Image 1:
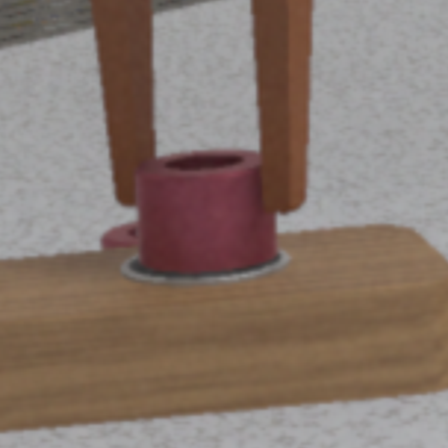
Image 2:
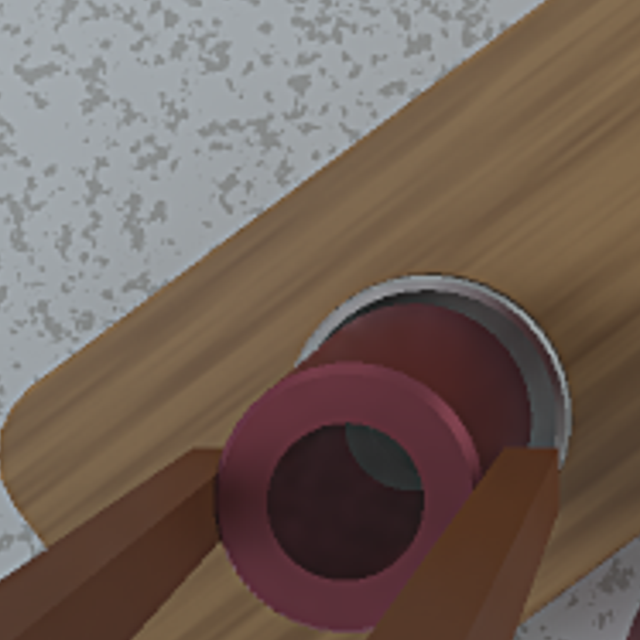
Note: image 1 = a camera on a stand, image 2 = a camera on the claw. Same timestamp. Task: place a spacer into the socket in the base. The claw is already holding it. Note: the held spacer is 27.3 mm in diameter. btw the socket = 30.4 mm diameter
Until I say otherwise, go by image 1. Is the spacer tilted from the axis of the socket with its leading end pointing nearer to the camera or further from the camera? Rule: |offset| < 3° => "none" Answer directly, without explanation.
none
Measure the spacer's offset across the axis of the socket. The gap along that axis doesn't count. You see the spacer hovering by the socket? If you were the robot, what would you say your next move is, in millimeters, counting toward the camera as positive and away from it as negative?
-0.7 mm
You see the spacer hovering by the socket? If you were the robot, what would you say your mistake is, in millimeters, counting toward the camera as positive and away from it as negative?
+0.7 mm
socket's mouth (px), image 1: (204, 260)
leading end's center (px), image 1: (208, 256)
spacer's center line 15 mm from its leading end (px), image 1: (204, 182)
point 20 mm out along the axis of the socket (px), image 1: (199, 162)
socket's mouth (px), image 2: (426, 420)
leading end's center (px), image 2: (413, 421)
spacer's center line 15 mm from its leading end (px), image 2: (361, 482)
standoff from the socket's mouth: 1.1 mm
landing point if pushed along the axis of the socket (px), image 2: (416, 417)
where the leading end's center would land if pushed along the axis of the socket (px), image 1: (208, 261)
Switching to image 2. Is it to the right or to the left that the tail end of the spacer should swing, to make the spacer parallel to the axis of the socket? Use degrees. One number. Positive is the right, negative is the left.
0.0
